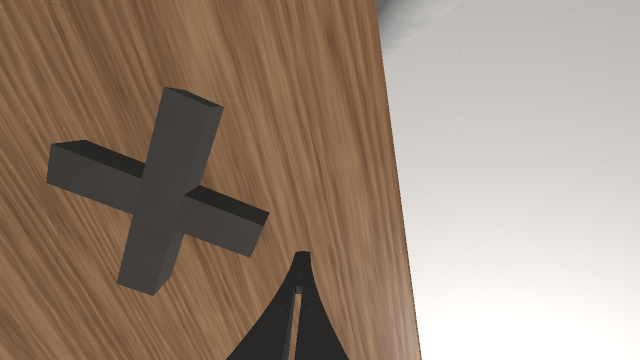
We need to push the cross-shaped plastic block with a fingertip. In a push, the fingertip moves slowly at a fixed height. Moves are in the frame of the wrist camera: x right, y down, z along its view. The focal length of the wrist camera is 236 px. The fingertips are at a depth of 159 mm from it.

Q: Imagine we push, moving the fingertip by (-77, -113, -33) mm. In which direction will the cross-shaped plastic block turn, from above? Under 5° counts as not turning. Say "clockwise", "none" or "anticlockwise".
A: anticlockwise

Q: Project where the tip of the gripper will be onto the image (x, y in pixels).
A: (153, 63)

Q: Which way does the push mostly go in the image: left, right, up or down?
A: up

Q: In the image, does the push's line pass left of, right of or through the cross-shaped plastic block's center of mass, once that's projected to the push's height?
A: Right of it
